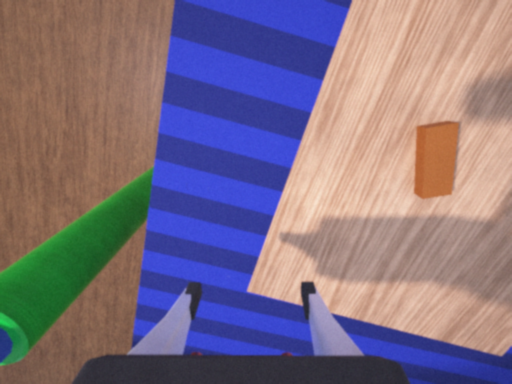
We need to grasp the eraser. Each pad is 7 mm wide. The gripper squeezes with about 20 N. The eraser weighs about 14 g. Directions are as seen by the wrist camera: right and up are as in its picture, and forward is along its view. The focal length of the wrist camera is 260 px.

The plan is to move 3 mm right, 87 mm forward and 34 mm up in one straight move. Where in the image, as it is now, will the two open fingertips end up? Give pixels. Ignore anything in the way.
[223, 219] and [287, 218]

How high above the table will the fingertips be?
-10 mm

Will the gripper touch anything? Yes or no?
Yes

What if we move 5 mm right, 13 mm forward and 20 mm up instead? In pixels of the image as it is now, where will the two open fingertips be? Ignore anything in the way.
[212, 251] and [303, 250]

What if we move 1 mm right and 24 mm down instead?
[203, 325] and [301, 325]

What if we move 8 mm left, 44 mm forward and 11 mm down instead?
[203, 281] and [280, 281]

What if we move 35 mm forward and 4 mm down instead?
[211, 275] and [292, 275]
